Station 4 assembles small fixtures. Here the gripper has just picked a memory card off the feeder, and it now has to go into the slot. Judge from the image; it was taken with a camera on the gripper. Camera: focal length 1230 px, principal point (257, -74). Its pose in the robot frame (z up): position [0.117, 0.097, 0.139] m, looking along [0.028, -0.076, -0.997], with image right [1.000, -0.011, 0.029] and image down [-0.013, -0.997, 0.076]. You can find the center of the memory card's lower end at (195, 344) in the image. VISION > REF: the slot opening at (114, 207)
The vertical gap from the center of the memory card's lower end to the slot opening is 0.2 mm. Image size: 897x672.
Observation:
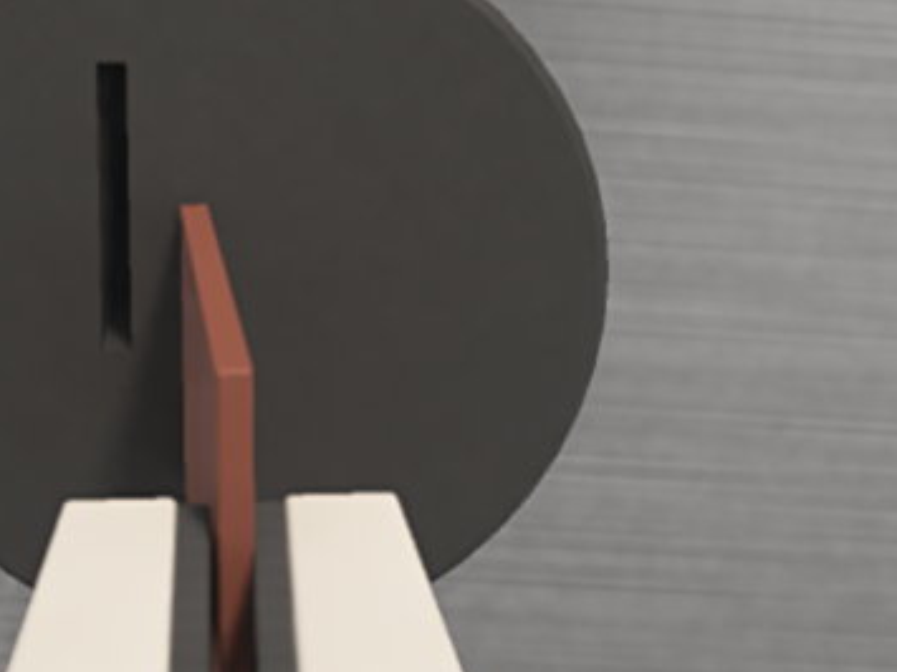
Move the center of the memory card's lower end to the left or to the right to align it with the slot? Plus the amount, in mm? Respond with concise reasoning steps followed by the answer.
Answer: Leading end at (195, 344), slot at (114, 207)
Gap along the axis ≈ 0.2 mm
Pushed straight in, it lands at (195, 343)
Its miss has a component of 100.9 px to the right
Scale that way ≈ 11.98 px/mm
Offset = 100.9 / 11.98 = 8.4 mm
=> 8.4 mm left
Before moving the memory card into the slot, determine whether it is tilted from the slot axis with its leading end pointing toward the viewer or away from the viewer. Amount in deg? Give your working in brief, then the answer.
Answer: If it were straight, the memory card would be seen about 23° from end-on
It's seen about 23° from end-on
Its rear end leans 23 - 23 = 0°
=> 0°
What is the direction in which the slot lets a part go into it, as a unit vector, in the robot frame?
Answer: [0.00, 0.00, -1.00]
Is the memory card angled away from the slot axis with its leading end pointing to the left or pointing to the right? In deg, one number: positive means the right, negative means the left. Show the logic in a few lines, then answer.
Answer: Leading end at (195, 344)
30 mm back along its center line: (233, 551)
If it were straight, that would be at (184, 554)
The difference has a component of 47.5 px to the right
At about 16.74 px/mm, that's 47.5 / 16.74 = 2.8 mm
Its rear end leans asin(2.8 / 30) = 5° that way, so its leading end points to the left
=> -5
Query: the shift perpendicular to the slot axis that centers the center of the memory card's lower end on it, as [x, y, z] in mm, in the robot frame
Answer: [-6.6, 11.8, 0.0]
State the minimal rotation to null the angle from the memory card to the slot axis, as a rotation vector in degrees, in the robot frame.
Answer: [0, -5, 0]
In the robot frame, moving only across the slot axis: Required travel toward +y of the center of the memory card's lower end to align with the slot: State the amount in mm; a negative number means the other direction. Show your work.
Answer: Move to the right ≈ -8.4 mm, along [0.99, -0.16, 0.00]
Move away from the viewer ≈ -10.6 mm, along [-0.16, -0.99, 0.00]
y: -8.4 × -0.16 + -10.6 × -0.99 = 11.8 mm
=> 11.8
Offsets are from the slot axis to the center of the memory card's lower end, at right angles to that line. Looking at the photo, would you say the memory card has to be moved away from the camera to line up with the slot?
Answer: No
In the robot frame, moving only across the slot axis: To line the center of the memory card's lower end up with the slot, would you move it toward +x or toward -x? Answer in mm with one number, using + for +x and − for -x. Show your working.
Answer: Move to the right ≈ -8.4 mm, along [0.99, -0.16, 0.00]
Move away from the viewer ≈ -10.6 mm, along [-0.16, -0.99, 0.00]
x: -8.4 × 0.99 + -10.6 × -0.16 = -6.6 mm
=> -6.6
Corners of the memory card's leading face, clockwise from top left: (180, 205), (206, 204), (210, 481), (185, 483)
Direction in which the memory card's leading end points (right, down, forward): [-0.12, -0.07, 0.99]
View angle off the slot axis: 18°
